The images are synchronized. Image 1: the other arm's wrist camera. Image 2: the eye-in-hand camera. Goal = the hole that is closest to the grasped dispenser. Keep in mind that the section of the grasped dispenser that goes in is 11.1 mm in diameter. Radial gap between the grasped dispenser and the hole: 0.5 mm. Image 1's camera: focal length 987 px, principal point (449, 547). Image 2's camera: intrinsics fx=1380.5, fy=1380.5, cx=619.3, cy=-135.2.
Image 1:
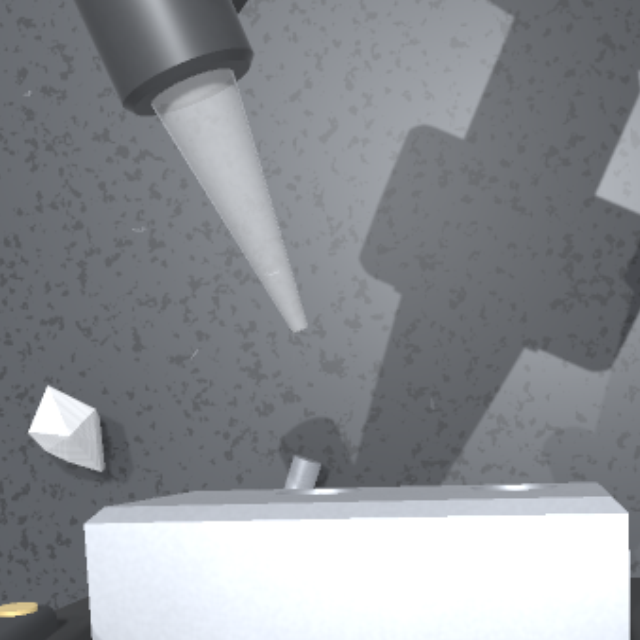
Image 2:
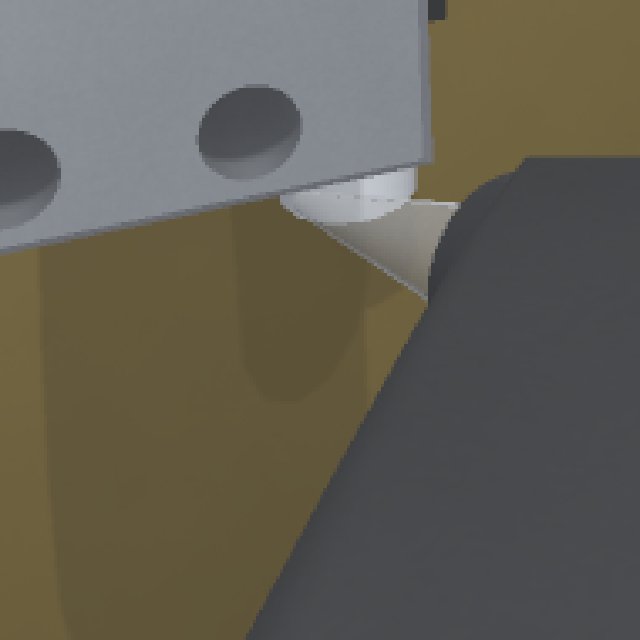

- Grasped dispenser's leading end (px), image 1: (300, 330)
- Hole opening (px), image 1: (319, 491)
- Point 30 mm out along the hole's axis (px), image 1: (310, 269)
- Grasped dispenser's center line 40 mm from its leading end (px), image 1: (164, 25)
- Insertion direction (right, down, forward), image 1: [0.03, 0.99, 0.12]
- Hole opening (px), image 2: (250, 132)
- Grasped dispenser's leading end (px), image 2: (302, 202)
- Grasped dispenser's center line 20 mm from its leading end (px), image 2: (418, 242)
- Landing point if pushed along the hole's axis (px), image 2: (259, 115)
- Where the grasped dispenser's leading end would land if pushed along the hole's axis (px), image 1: (307, 492)
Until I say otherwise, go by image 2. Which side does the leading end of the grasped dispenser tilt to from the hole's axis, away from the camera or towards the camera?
Away
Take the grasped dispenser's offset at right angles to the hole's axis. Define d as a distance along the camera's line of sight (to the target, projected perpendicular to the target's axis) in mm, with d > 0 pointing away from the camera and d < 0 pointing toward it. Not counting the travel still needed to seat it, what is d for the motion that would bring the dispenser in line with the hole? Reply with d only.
1.5
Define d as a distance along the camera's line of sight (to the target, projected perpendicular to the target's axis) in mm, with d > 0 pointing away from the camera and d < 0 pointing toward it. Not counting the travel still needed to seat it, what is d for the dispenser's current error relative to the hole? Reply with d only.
-1.5
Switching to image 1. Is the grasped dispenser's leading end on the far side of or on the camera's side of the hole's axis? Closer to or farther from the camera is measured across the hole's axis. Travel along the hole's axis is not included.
Camera's side
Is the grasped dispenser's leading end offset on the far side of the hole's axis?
No
